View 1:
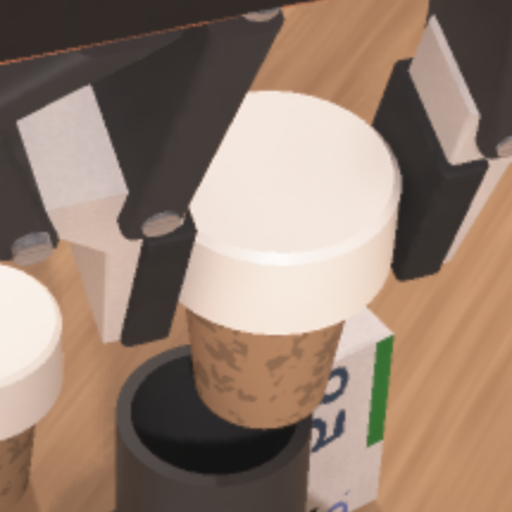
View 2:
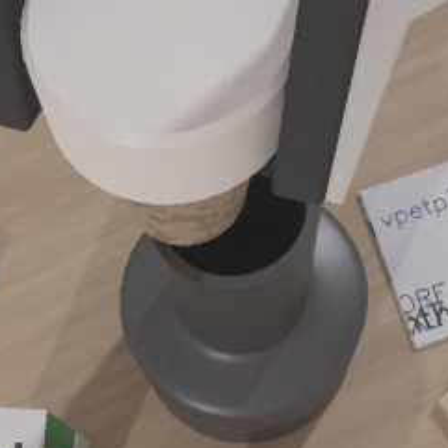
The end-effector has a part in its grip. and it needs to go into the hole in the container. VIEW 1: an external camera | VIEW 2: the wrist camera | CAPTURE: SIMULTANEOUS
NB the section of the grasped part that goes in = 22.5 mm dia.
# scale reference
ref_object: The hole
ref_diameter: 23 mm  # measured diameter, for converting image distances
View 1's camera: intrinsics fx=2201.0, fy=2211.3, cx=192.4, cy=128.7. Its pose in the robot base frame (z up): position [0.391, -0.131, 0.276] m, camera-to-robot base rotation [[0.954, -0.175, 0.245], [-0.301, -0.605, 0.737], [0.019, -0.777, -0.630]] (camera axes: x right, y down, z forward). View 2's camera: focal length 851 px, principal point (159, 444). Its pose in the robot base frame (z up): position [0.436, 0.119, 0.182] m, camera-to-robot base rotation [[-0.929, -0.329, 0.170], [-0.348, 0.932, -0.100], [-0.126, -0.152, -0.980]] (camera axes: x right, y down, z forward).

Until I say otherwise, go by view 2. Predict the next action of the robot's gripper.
Tilt the part's rear end 3° nearer to the camera, pivoting on its tip. Move the part 0.0067 m to the right and 0.0023 m nearer to the camera. Then slide it straight in.
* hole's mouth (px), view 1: (214, 411)
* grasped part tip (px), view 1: (260, 377)
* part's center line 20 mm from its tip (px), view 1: (268, 275)
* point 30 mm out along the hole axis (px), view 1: (220, 248)
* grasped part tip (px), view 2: (186, 190)
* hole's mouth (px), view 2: (232, 206)
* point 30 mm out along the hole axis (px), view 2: (222, 100)
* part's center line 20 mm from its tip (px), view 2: (175, 114)
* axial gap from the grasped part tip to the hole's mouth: 0.0036 m
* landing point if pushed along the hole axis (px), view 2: (188, 200)
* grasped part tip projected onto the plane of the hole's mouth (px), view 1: (259, 395)
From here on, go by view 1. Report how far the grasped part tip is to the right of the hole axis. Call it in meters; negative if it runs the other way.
0.0061
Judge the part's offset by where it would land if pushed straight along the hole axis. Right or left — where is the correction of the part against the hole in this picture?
Left
